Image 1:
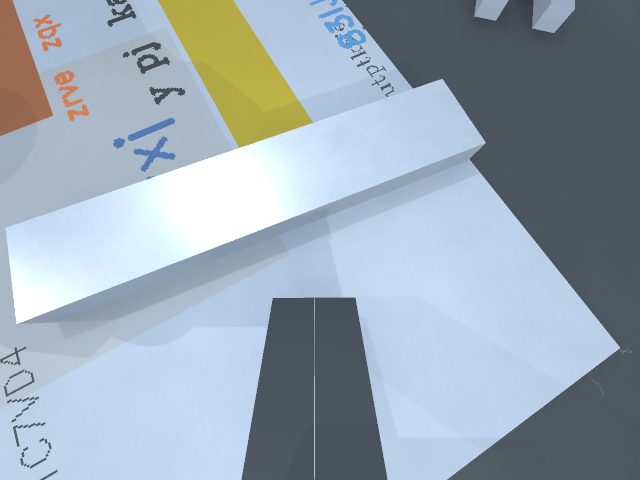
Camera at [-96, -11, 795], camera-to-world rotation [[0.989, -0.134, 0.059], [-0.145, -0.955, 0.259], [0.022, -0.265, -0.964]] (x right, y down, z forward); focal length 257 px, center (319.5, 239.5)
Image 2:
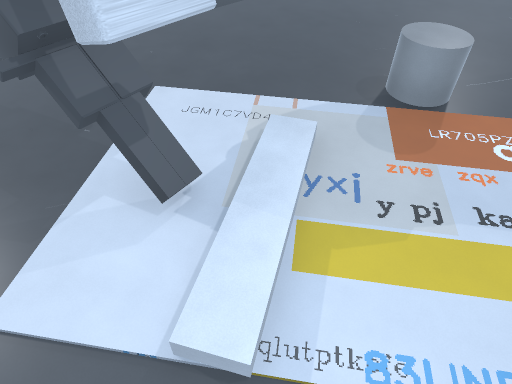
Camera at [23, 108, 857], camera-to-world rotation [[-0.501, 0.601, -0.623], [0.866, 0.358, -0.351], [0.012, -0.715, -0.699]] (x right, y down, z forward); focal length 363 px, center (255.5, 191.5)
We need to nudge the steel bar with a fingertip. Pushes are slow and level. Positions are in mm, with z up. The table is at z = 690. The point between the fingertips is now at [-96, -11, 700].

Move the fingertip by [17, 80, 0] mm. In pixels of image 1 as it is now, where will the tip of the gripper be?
[328, 119]

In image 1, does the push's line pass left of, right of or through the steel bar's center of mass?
Right of it

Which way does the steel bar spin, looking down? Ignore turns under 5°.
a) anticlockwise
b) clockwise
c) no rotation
a
